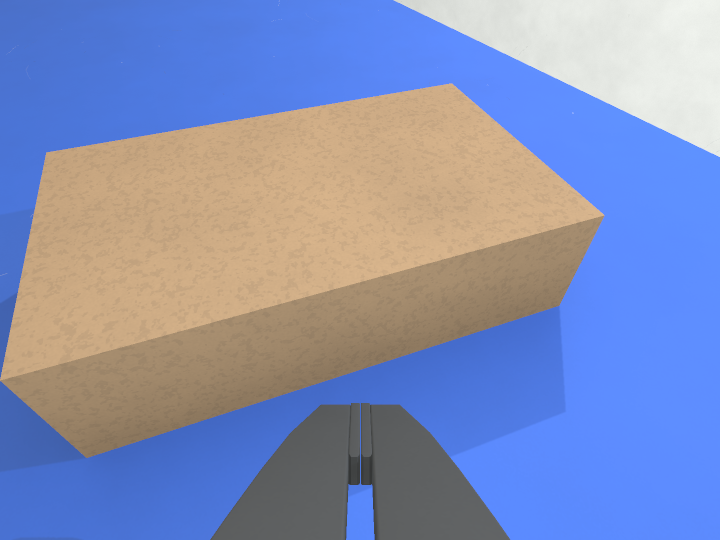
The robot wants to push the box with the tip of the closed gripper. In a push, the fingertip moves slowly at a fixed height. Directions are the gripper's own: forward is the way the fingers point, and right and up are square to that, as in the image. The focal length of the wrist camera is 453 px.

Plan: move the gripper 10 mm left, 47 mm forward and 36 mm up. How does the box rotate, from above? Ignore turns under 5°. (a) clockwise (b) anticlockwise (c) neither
c

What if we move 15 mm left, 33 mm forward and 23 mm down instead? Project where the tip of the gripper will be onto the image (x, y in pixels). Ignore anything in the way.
(311, 433)

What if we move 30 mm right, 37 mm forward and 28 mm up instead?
(459, 270)

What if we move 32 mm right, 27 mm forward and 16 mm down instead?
(468, 422)

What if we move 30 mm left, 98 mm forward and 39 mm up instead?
(290, 224)

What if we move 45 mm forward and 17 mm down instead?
(361, 399)

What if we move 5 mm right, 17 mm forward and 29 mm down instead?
(377, 484)

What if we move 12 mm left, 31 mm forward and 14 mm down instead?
(320, 411)
